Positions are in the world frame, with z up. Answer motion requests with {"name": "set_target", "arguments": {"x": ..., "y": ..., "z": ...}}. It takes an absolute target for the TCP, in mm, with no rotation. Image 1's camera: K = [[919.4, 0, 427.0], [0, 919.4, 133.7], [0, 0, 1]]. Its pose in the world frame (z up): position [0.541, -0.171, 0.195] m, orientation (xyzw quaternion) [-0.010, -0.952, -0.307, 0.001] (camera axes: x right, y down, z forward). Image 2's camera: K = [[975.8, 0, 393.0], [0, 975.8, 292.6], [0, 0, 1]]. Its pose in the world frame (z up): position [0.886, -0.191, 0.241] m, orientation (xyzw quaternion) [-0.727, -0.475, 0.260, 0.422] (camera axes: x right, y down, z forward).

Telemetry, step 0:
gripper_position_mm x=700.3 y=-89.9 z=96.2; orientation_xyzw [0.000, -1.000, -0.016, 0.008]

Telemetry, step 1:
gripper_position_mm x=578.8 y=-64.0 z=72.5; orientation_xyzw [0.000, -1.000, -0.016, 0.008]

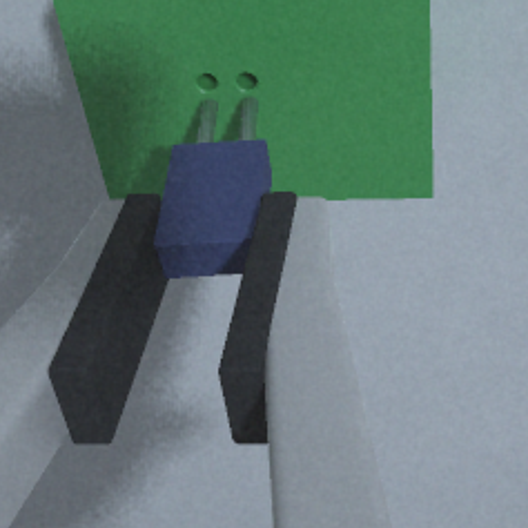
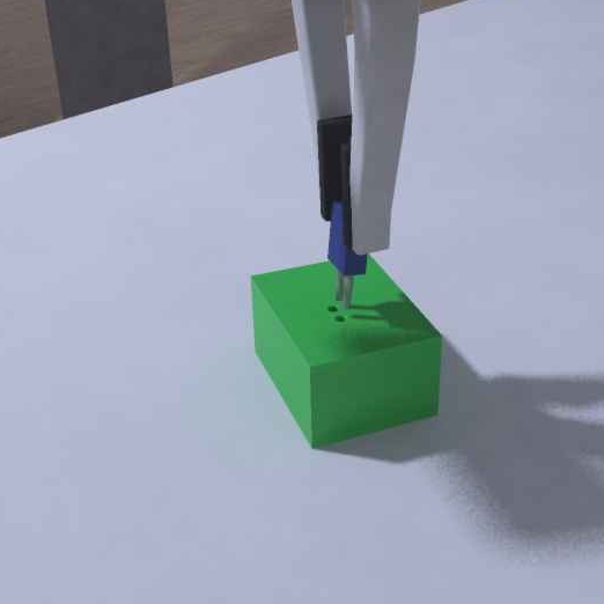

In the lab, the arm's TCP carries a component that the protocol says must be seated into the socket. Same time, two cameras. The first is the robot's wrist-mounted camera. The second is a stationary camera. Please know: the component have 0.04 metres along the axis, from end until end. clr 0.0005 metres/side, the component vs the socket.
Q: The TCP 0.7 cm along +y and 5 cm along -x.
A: {"name": "set_target", "arguments": {"x": 528.8, "y": -57.0, "z": 72.5}}
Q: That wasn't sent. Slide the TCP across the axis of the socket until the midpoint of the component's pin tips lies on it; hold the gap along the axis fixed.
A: {"name": "set_target", "arguments": {"x": 579.8, "y": -66.8, "z": 72.5}}
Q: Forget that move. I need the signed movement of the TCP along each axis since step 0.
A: x=-121.5 y=25.9 z=-23.7
